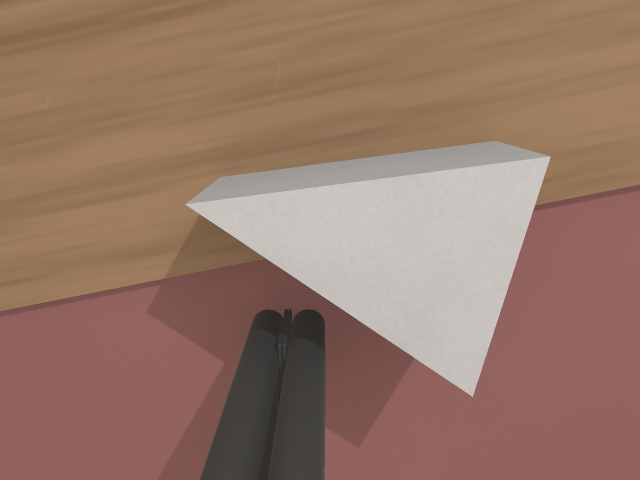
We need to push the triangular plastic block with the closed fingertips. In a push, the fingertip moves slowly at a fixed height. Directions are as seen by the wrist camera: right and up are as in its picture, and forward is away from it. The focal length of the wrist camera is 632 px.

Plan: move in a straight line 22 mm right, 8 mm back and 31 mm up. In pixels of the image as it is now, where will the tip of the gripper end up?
(384, 224)

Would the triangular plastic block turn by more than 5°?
No
